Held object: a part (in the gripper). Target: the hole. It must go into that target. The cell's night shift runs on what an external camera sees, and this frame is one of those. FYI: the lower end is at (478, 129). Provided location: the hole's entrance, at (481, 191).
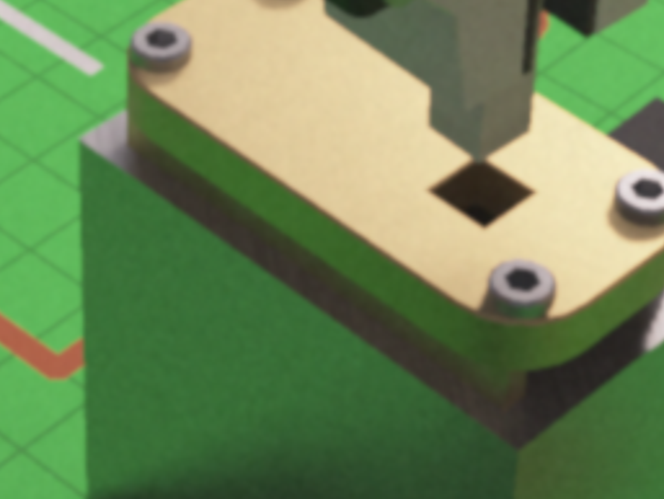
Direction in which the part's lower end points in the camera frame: [-0.02, 0.81, 0.59]
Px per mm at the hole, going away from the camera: 6.4

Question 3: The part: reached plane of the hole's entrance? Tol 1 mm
No
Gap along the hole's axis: 13.5 mm
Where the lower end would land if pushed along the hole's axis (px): (470, 230)

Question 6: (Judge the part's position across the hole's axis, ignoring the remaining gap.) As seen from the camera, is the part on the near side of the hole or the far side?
near

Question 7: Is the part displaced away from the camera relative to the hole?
No

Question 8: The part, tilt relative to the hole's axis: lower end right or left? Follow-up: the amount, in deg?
0°

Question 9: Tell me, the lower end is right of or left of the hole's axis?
Left
